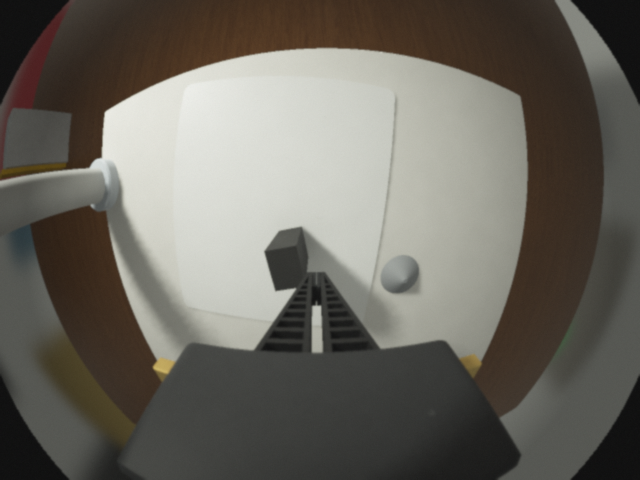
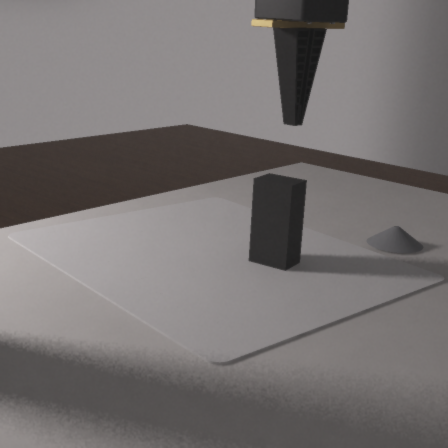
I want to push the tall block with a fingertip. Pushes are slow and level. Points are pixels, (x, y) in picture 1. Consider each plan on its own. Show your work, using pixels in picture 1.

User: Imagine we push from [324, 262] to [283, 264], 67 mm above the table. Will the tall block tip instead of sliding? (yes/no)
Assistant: Center of mass: [290, 254]
The push is 67 mm up, and the edge of the base is 15 mm past the center of mass.
Tipping takes table friction over about 0.2, and most tables have more.
Answer: yes

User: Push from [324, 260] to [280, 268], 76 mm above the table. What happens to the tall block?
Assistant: Center of mass: [290, 254]
The push is 76 mm up, and the edge of the base is 14 mm past the center of mass.
Tipping takes table friction over about 0.2, and most tables have more.
Answer: It starts to tip over.
